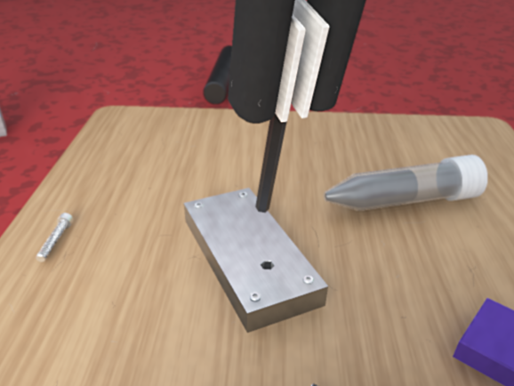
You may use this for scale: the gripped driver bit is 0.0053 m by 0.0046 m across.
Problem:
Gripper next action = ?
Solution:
Tilt the gripped driver bit's tail end 6.2° to the left and 13.6° away from the viewer, pivoting on its tip. Move the gripped driver bit 2.7 mm to the right and 8.2 mm toward the viewer. Then slide it straight in.
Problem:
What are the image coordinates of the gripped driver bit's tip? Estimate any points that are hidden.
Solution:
(262, 208)
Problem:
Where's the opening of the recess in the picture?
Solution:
(267, 264)
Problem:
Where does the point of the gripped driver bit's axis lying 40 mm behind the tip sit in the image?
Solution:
(277, 124)
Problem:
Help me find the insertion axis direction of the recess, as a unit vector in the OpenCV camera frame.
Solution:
[-0.02, 0.79, 0.61]
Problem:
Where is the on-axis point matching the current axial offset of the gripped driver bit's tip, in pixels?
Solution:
(268, 221)
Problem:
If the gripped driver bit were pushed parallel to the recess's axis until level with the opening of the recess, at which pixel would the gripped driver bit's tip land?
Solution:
(261, 251)
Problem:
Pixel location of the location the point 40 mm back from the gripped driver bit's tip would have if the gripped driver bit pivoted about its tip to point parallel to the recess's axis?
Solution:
(264, 108)
